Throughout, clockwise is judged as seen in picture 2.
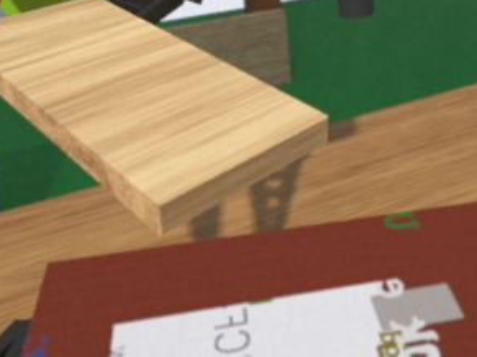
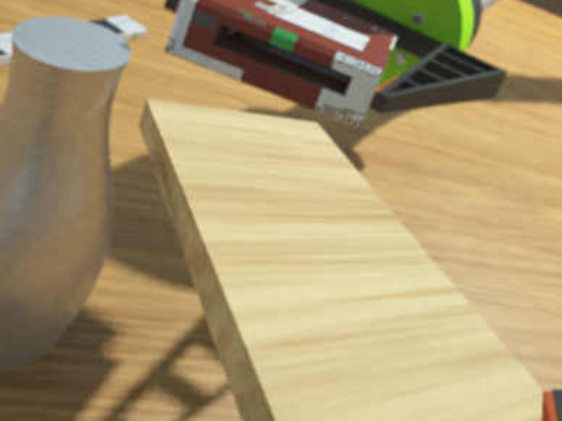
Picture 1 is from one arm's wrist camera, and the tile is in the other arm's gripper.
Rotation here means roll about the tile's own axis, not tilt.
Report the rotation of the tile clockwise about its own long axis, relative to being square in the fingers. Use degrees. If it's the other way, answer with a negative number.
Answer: 28
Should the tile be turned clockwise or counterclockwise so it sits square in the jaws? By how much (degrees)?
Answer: 28° counterclockwise
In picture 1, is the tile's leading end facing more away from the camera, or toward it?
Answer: Toward
